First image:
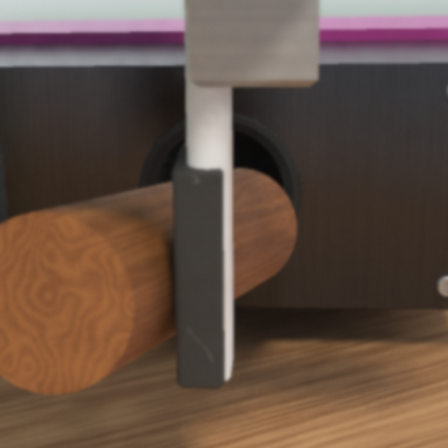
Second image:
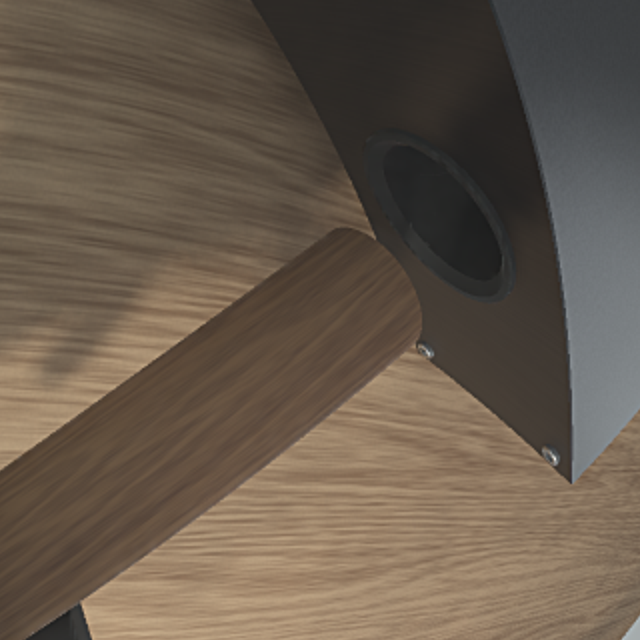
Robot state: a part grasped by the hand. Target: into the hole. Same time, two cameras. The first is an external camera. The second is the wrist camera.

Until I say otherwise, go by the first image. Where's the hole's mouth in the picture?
(218, 194)

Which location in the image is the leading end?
(238, 227)

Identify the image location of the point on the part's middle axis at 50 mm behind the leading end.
(161, 258)

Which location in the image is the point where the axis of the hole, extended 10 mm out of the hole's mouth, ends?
(215, 204)

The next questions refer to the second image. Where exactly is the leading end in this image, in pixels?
(370, 288)

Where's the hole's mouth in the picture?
(434, 220)

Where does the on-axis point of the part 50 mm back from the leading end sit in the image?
(148, 458)

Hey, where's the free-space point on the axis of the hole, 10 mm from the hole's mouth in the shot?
(397, 255)

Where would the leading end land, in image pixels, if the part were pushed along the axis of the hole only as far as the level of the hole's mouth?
(428, 235)

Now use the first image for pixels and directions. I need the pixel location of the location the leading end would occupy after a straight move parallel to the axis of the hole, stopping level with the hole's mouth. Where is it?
(242, 210)

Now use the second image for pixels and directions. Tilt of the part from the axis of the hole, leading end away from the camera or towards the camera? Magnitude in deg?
away, 14°

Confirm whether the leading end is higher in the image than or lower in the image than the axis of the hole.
lower

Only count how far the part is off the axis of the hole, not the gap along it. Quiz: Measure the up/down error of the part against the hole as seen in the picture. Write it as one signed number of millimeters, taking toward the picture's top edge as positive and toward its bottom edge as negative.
-1 mm

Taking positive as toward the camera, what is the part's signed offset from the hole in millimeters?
-6 mm

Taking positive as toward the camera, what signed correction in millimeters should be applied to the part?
+6 mm

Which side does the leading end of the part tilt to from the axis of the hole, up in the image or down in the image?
down

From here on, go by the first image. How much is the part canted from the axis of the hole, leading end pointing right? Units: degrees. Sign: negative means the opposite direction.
12

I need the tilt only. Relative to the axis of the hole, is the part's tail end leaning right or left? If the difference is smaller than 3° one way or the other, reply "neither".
left

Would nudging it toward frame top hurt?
No

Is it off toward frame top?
No
